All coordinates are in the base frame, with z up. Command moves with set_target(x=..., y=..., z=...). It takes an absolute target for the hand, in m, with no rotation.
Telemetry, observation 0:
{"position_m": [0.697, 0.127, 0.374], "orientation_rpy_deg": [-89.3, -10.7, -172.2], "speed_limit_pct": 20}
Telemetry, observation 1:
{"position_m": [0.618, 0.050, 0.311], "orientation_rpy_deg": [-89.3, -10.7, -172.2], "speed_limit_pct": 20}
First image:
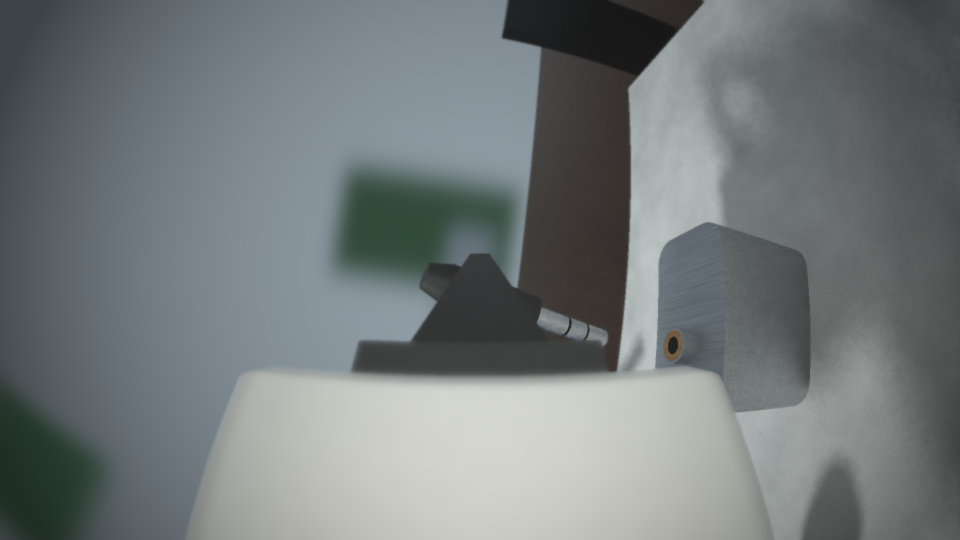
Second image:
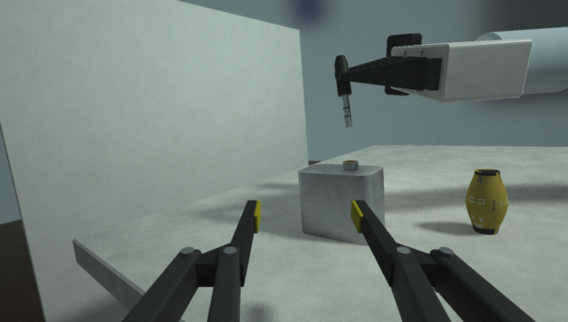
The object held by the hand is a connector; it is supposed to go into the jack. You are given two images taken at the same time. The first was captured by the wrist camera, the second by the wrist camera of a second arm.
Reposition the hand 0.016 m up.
set_target(x=0.618, y=0.050, z=0.327)
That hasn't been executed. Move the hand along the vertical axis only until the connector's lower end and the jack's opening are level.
set_target(x=0.618, y=0.050, z=0.280)
